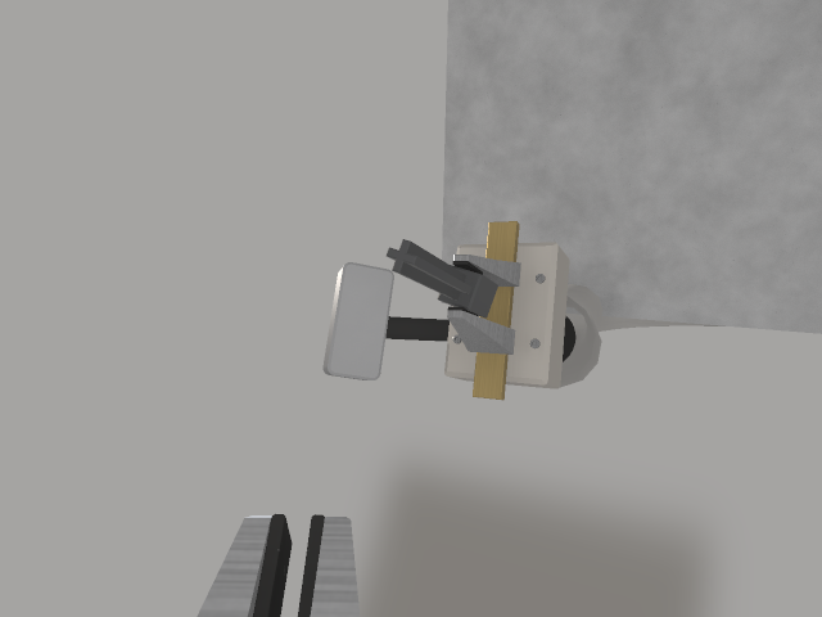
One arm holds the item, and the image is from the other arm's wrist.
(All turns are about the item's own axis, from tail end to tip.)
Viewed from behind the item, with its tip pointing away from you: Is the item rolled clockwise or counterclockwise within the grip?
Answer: Counterclockwise
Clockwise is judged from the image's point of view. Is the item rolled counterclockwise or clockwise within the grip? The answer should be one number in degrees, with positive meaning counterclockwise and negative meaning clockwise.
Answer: -15.8
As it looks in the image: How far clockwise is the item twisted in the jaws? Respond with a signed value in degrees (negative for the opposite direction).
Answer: 15.8
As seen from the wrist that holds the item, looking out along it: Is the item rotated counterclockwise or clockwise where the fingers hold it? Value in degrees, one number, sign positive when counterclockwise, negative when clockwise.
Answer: 15.8
